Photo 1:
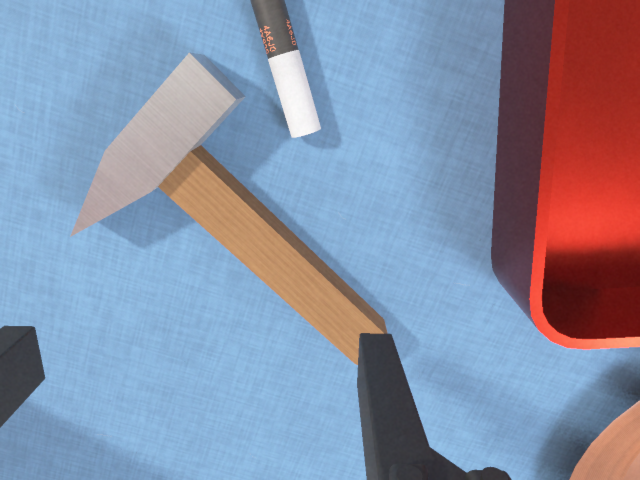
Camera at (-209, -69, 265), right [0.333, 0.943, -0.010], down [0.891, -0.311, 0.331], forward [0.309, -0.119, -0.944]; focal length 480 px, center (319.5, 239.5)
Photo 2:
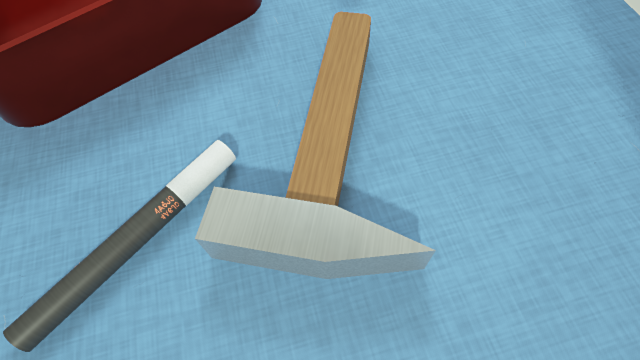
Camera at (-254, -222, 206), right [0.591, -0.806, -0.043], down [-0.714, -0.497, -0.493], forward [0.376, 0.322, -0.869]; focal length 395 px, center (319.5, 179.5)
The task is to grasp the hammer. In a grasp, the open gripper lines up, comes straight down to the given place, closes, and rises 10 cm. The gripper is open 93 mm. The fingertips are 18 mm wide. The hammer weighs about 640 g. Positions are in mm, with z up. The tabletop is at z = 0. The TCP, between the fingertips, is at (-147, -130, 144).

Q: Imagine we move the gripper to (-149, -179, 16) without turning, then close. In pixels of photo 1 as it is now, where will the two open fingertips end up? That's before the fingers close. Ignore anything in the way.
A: (91, 248) and (258, 252)

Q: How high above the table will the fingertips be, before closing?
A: 16 mm

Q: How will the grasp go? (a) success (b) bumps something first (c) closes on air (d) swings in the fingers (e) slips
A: b

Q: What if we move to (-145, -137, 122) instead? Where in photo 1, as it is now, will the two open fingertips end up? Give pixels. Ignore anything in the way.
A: (63, 327) and (337, 333)

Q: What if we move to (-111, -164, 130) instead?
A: (32, 444) and (296, 449)

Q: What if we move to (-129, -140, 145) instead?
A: (41, 414) and (345, 420)
